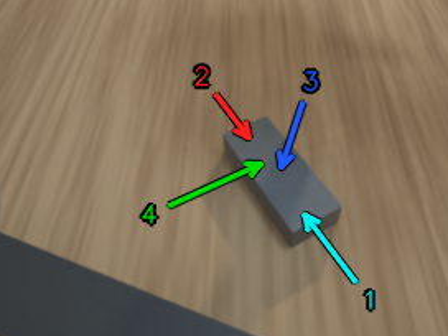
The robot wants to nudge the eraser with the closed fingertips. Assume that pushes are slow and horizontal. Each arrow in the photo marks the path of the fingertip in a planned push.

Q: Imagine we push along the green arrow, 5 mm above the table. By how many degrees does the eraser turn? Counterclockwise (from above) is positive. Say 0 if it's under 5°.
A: -26

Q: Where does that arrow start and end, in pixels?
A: From [169, 205] to [260, 164]
